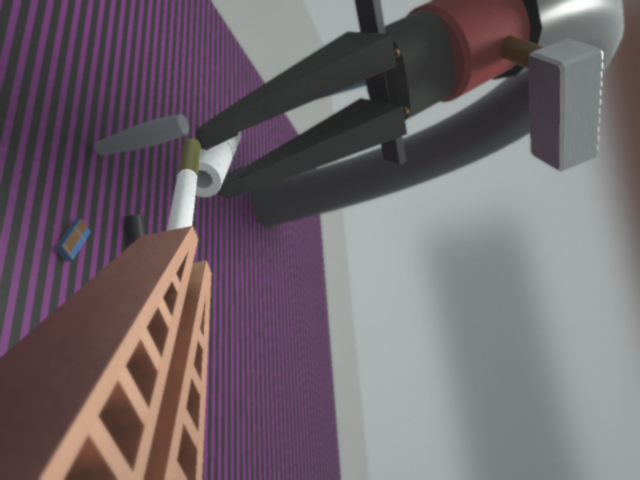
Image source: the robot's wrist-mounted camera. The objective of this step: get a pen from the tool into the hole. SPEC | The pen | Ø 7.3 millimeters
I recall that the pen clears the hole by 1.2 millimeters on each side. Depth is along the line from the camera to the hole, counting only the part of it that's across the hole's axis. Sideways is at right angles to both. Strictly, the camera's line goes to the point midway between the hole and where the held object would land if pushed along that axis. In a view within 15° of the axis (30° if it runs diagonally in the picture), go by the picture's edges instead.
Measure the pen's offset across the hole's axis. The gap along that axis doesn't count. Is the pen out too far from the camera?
No
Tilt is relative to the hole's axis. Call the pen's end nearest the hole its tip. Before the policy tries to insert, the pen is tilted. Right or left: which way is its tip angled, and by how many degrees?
Left, 7.1 degrees
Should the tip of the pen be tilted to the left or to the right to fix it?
The tip should be tilted to the right.
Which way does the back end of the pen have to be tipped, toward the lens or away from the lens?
Away from the lens
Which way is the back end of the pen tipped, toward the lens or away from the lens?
Toward the lens
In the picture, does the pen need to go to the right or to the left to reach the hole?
It needs to go to the right.
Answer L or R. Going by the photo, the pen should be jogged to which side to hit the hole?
R
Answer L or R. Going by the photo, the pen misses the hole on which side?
L
